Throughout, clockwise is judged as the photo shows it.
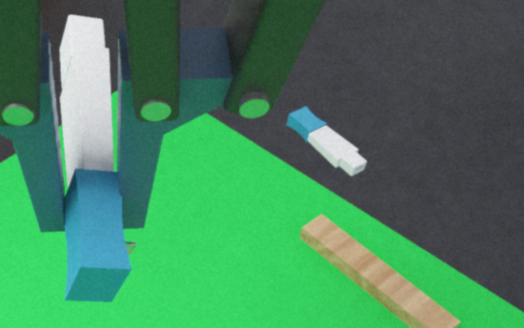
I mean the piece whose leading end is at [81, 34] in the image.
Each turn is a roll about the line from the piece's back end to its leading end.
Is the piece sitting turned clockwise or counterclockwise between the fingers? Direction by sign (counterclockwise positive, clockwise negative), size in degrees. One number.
-14

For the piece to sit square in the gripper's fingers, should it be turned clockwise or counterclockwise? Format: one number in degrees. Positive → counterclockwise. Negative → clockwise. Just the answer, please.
14
